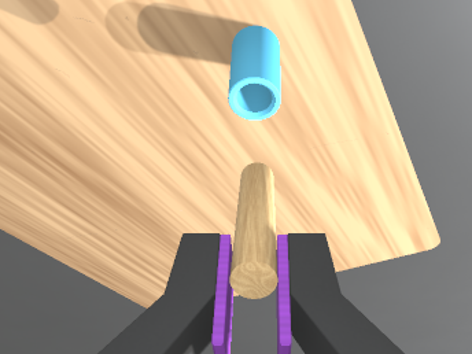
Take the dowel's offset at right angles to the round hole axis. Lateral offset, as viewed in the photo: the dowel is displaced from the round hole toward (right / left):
Right
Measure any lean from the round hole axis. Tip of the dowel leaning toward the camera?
No
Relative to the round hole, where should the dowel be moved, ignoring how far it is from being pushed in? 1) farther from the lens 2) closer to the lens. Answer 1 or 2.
2
